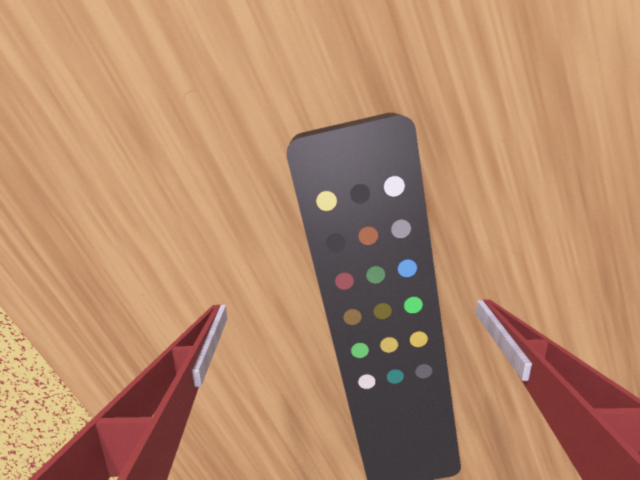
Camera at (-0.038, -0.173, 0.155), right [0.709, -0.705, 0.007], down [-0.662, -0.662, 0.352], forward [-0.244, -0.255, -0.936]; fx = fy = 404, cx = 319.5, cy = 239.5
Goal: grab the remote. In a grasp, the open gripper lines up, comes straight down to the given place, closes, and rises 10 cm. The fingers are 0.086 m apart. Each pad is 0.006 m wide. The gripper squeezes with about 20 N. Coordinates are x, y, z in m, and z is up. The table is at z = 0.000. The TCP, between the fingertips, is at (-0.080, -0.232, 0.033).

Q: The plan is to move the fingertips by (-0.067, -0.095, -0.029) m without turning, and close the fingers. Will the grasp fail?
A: Yes.

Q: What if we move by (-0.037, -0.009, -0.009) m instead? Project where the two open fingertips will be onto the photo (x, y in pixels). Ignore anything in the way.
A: (187, 370) and (405, 366)

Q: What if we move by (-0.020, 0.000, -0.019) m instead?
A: (203, 318) and (417, 314)

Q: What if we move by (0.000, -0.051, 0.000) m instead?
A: (330, 395) and (558, 390)

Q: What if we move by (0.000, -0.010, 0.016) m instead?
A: (241, 358) and (515, 353)

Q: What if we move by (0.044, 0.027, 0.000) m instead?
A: (252, 166) and (537, 160)

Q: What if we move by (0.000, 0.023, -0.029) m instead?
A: (198, 238) and (414, 234)
